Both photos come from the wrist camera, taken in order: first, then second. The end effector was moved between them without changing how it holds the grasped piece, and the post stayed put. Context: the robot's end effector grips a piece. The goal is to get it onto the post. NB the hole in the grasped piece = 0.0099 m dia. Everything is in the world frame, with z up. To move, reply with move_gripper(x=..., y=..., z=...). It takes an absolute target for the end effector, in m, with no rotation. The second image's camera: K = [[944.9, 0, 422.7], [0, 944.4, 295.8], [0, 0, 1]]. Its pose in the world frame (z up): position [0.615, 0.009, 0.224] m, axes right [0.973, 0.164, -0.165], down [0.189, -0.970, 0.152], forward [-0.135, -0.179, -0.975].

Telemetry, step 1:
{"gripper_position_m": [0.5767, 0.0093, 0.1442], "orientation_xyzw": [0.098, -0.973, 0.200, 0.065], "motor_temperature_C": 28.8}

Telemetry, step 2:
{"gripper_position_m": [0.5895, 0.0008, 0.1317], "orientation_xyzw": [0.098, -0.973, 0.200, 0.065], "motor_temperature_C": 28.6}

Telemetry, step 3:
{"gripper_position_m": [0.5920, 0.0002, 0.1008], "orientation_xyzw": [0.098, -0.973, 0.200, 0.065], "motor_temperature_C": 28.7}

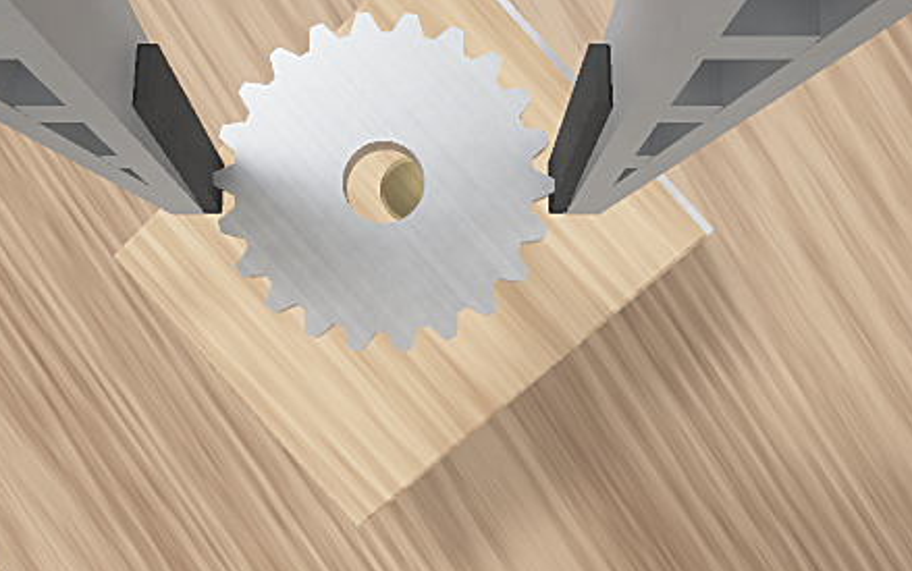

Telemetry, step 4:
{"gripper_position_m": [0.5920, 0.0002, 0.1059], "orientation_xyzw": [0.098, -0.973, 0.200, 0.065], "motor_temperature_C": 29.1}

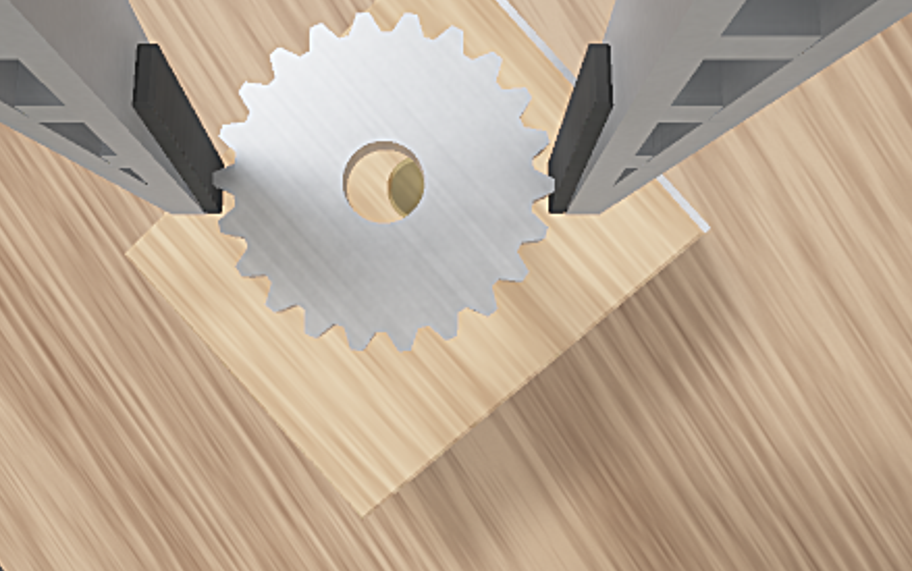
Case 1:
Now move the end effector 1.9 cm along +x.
move_gripper(x=0.6110, y=0.0002, z=0.1059)

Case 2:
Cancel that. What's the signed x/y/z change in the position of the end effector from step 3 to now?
[0.0000, 0.0000, 0.0051]
